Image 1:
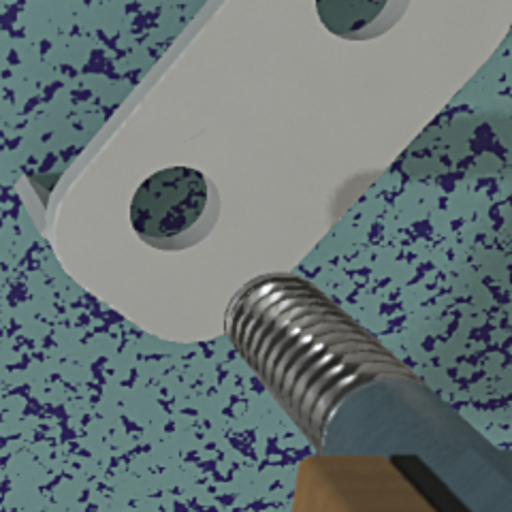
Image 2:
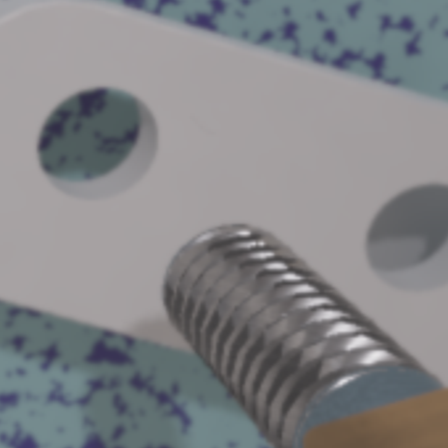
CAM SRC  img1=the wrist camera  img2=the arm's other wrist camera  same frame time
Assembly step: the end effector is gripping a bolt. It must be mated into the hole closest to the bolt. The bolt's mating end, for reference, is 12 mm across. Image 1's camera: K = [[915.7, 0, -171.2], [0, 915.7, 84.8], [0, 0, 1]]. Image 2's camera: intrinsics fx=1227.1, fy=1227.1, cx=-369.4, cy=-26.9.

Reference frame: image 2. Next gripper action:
It's lined up and straight, so push it straight in.
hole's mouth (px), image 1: [175, 209]
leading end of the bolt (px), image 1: [273, 316]
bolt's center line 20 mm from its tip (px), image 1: [372, 419]
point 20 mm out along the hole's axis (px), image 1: [232, 268]
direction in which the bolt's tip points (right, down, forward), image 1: [0.00, -0.25, 0.97]
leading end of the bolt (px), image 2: [227, 283]
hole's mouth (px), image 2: [97, 144]
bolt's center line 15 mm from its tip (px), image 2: [321, 382]
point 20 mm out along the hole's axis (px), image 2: [174, 223]
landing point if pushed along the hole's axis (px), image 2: [93, 144]
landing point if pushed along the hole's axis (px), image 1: [173, 212]
